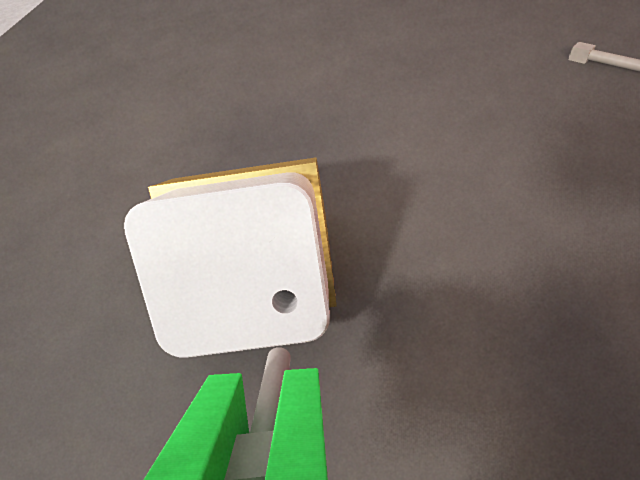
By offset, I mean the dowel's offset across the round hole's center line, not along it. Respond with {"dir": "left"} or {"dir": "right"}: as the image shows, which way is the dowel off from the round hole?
{"dir": "right"}
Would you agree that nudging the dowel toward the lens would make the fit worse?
No
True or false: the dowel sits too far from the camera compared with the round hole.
True
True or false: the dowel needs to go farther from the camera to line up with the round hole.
False
